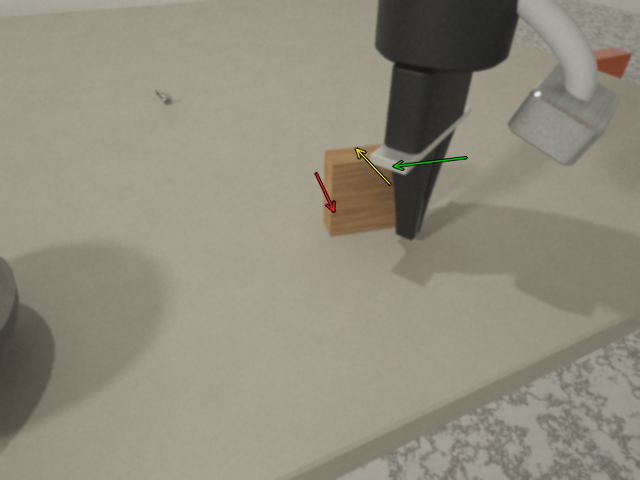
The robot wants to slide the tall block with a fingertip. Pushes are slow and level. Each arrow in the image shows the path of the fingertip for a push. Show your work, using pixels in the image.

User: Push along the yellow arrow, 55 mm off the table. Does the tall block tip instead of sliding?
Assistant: Center of mass: (365, 190)
Path: (389, 184) to (356, 149)
The push is 55 mm up, and the edge of the base is 11 mm past the center of mass.
Tipping takes table friction over about 0.2, and most tables have more.
Answer: Yes.
